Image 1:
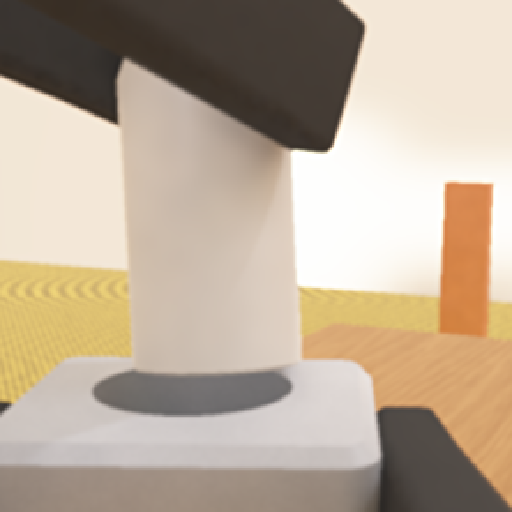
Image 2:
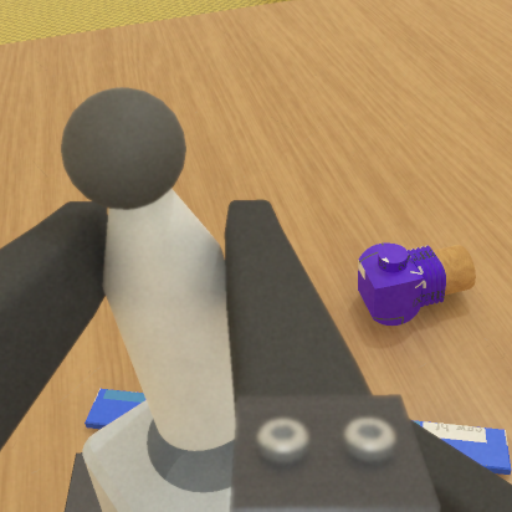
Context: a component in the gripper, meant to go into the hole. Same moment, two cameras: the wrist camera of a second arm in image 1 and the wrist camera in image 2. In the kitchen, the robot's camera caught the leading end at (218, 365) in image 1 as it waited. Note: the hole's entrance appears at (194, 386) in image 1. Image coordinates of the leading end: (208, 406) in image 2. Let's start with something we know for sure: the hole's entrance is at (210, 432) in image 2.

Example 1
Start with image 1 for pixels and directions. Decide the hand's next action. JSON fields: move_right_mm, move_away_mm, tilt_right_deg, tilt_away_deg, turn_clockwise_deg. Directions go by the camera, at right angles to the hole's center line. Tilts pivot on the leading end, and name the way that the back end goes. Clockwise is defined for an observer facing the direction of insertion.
{"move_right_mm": -3.9, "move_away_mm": -4.7, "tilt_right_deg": 2, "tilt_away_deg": -9, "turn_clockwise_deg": 0}
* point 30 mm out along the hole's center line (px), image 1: (189, 194)
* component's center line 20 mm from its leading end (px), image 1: (212, 242)
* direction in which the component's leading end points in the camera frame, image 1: [0.03, 0.99, 0.10]
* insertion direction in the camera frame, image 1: [-0.02, 0.97, 0.24]
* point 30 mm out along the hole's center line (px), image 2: (196, 350)
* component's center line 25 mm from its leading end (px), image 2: (184, 333)
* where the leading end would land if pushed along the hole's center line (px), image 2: (208, 411)
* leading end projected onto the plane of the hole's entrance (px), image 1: (218, 378)
